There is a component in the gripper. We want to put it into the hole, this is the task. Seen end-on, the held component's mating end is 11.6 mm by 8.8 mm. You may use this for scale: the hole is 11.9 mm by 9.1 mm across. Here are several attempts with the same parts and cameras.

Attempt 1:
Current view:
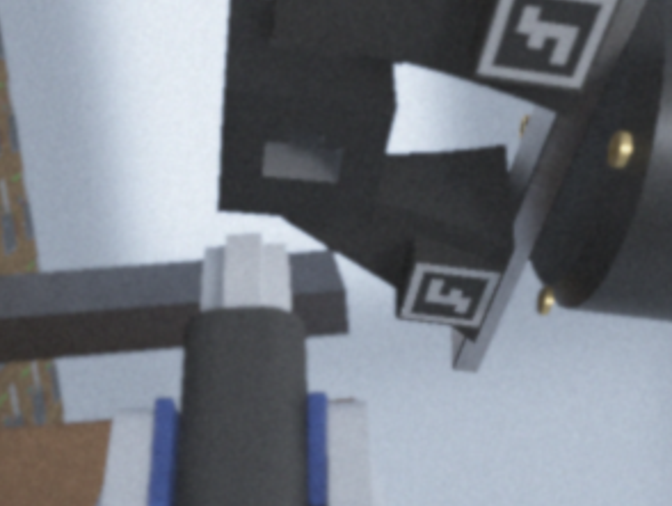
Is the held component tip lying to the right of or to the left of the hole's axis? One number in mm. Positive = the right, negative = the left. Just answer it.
-8.2

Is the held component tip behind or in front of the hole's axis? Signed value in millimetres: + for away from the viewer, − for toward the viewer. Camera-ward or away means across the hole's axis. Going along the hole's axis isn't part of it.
-0.6

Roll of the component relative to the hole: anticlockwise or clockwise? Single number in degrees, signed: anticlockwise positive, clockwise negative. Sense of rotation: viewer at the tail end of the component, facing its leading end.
10

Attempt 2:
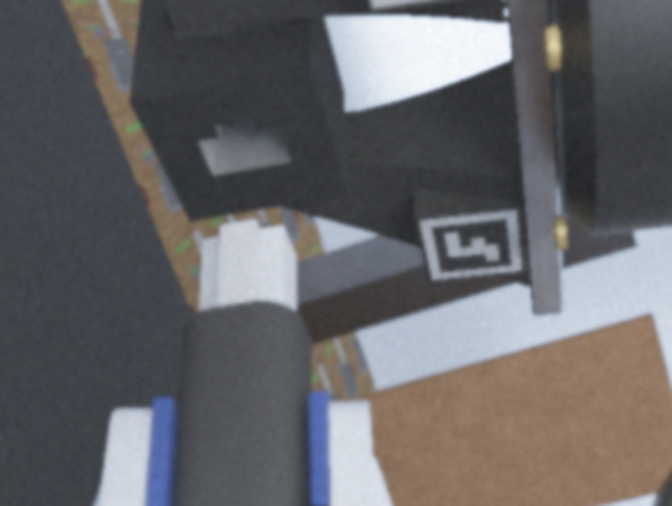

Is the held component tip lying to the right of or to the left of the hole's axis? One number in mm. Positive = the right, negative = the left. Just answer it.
1.1

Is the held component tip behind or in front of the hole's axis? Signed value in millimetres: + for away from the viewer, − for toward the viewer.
4.1

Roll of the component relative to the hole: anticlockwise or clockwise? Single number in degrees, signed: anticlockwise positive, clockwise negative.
1

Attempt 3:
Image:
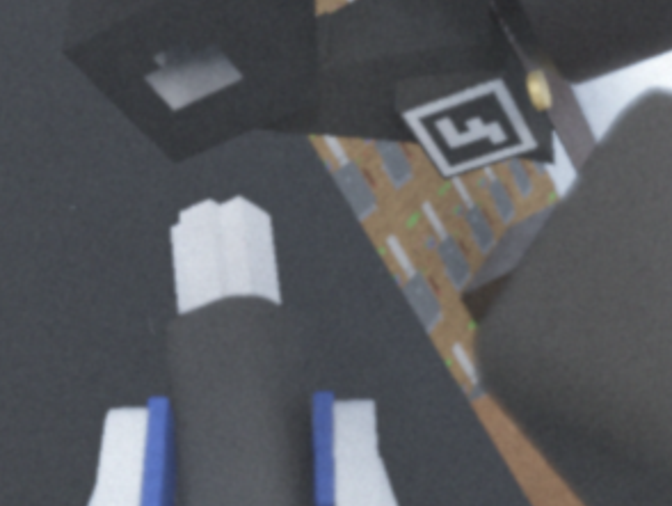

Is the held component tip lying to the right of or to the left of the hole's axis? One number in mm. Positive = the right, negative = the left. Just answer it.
4.8

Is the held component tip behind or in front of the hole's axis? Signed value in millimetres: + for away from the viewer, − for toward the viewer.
6.3

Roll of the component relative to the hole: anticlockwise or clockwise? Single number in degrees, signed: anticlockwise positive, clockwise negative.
3

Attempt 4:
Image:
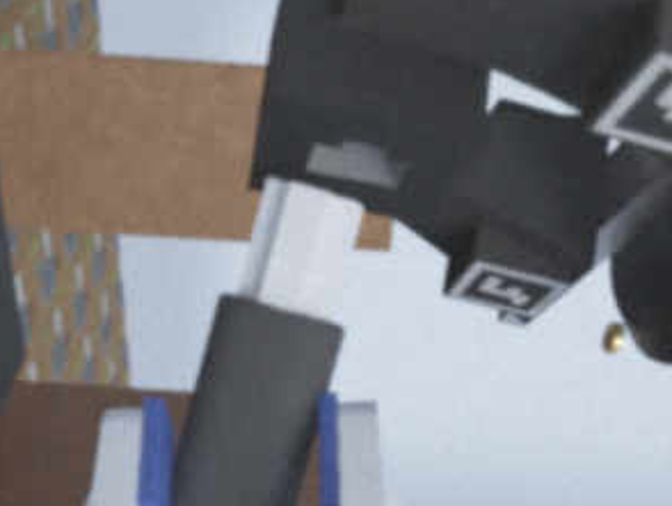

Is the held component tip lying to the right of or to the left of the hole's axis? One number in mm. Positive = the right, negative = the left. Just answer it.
-4.5

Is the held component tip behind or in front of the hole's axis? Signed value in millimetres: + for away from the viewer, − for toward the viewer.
-0.6

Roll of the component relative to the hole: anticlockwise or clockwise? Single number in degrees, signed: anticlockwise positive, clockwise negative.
13

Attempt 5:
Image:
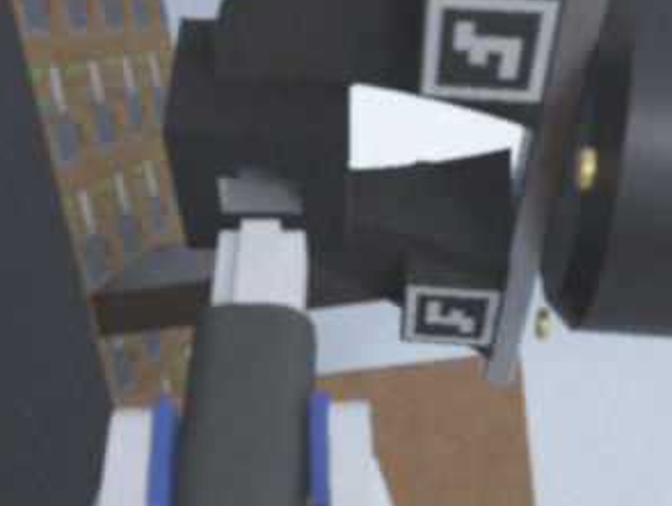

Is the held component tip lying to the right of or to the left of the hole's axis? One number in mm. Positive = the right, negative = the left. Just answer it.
1.2

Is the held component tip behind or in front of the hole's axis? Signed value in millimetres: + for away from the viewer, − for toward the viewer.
-1.3

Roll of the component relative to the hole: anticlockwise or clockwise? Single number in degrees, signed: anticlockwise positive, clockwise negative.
1

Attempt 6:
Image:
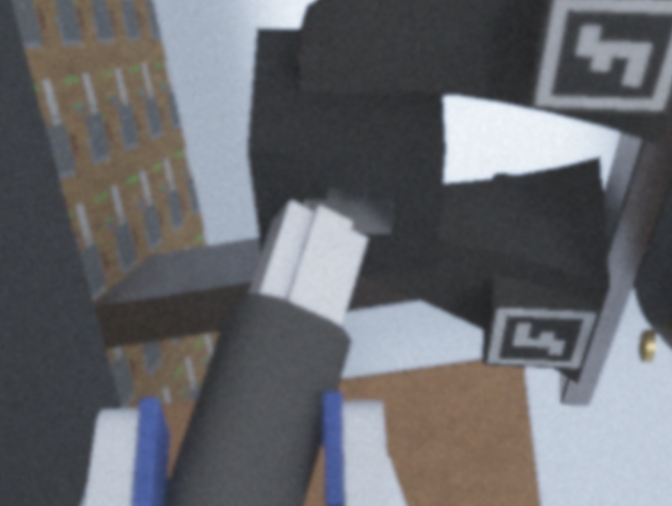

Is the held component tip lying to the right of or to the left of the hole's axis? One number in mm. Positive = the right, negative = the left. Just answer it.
-3.8

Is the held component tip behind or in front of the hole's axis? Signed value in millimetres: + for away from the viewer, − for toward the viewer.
0.2

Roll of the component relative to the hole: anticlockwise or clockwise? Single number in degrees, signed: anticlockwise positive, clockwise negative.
-28

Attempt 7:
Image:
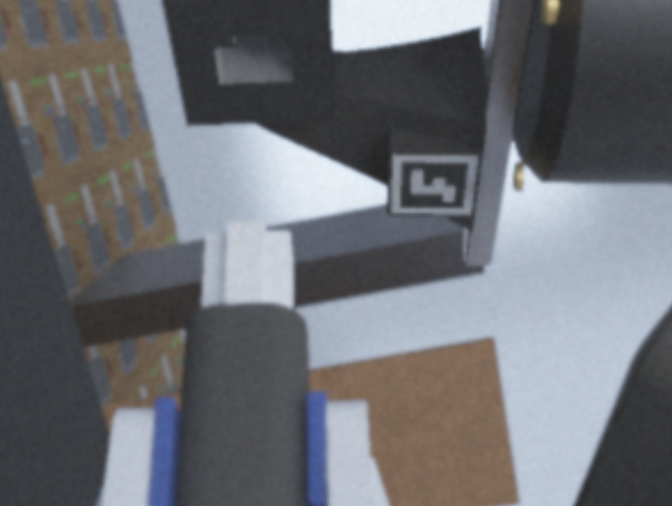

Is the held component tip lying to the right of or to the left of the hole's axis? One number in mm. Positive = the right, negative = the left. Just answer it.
0.0

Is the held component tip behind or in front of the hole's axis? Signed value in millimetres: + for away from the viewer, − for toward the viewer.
0.0

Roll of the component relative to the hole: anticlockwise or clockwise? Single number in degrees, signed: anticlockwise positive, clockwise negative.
0

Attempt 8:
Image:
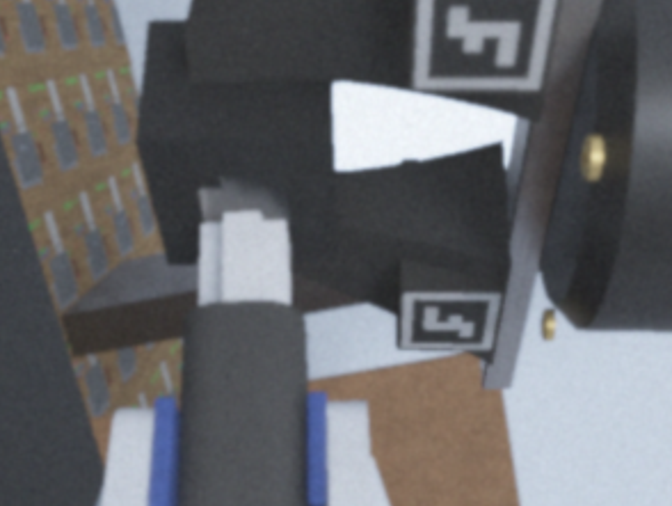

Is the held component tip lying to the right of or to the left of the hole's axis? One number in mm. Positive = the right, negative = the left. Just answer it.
0.3

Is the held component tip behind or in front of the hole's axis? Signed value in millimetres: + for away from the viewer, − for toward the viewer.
2.9

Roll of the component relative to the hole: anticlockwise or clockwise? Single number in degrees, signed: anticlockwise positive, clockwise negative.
0
